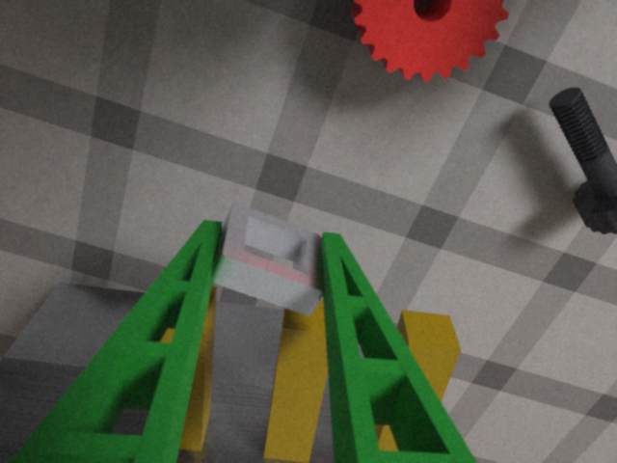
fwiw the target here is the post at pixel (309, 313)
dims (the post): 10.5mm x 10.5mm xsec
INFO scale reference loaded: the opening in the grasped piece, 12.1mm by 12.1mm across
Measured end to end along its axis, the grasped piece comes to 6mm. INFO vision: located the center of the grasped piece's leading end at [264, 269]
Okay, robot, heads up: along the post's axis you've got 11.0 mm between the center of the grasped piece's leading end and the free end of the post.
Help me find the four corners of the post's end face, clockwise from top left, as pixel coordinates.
[285, 295], [334, 301], [336, 334], [282, 327]
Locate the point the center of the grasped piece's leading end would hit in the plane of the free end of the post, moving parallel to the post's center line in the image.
[258, 314]
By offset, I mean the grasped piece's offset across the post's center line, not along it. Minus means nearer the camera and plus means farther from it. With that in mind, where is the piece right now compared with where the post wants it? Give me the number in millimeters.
-2 mm
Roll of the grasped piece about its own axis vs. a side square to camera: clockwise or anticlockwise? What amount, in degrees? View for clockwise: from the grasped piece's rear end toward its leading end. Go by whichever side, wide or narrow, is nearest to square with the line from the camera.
Anticlockwise, 13.1°
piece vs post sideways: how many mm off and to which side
10 mm, left
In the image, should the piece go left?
No
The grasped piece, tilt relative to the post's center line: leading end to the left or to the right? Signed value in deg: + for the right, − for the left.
-17.4
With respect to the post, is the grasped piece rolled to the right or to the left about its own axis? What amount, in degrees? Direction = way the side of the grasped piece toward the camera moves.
Right, 3.3°
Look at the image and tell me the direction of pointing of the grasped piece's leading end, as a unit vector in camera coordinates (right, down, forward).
[-0.43, 0.78, 0.45]
